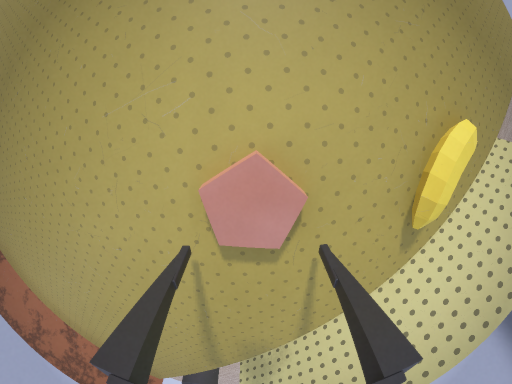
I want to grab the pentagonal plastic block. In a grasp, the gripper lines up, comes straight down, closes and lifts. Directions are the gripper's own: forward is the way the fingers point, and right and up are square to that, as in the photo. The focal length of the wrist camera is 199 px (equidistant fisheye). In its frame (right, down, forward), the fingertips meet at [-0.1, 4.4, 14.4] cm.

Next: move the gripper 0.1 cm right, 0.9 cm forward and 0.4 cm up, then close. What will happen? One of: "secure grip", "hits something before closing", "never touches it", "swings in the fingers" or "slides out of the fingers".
secure grip

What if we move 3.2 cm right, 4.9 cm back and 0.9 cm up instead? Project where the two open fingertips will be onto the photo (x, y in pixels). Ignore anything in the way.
[222, 292] and [387, 277]

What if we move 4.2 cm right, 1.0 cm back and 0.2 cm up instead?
[244, 257] and [371, 248]
